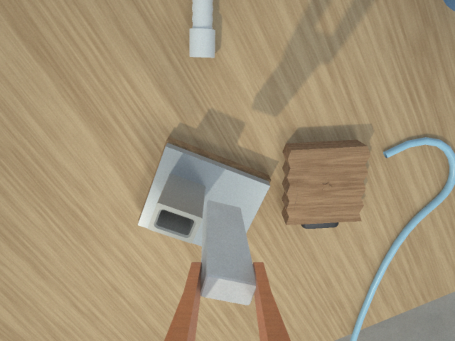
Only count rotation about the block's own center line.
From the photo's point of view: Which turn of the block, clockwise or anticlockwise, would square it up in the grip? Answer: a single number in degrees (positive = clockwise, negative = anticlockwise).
-17
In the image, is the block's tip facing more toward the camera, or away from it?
Away
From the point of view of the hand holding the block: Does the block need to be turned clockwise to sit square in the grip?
No
